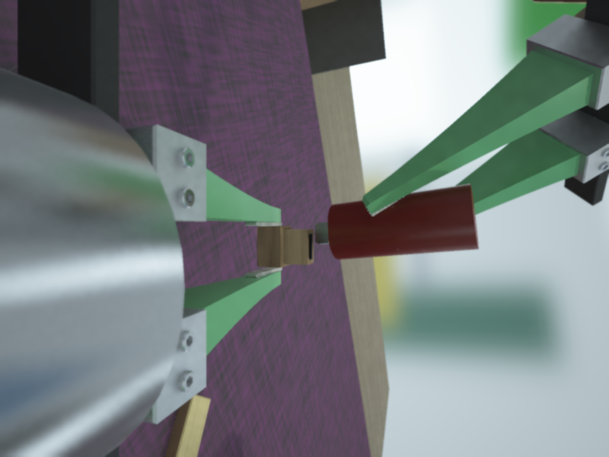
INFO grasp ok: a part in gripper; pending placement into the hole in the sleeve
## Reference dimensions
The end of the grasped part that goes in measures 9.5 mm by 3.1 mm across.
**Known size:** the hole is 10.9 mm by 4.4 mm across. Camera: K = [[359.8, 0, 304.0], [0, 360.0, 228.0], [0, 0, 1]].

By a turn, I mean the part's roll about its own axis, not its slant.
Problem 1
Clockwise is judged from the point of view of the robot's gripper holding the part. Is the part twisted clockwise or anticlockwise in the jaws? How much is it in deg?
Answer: 24° anticlockwise

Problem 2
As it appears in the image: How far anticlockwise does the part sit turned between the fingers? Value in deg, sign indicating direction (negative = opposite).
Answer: 24
